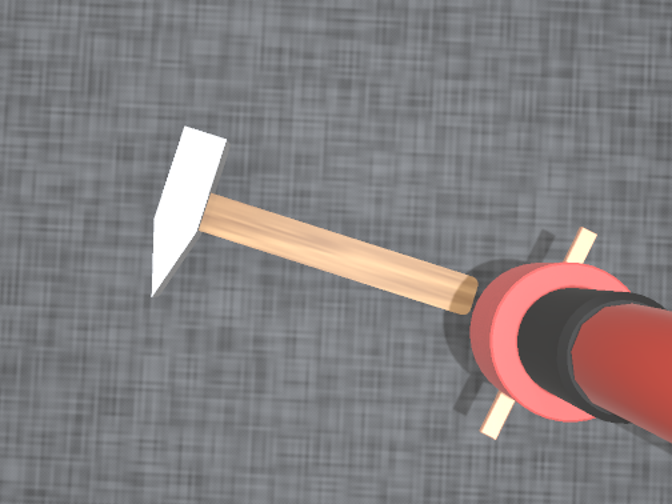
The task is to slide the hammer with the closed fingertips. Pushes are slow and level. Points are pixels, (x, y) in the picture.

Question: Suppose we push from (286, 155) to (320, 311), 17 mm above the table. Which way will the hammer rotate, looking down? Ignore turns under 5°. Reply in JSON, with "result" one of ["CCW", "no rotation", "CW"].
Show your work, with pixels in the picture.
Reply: In the picture, it goes mostly down.
The center of mass is at (202, 205).
The push's line passes right of the center of mass.
Pushing down, right of the center of mass, turns it clockwise.
Answer: {"result": "CW"}
